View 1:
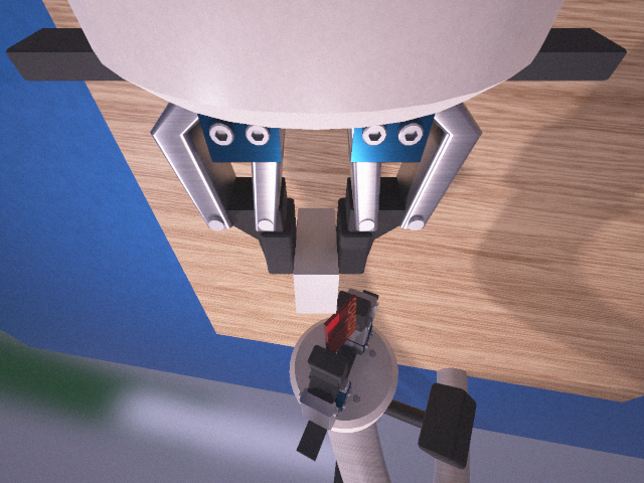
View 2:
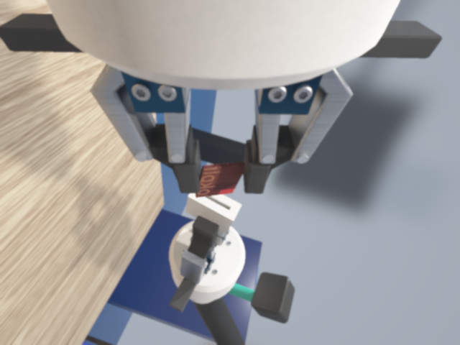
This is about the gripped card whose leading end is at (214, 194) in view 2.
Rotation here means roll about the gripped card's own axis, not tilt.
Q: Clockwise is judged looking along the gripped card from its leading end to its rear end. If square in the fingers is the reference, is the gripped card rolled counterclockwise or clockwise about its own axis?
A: clockwise
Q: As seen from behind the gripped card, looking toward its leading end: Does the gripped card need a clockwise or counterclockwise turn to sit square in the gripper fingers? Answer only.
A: clockwise
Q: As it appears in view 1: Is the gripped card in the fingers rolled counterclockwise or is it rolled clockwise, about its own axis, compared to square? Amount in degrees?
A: clockwise, 15°
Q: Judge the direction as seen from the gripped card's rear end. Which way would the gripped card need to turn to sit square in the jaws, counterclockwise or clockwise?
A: clockwise
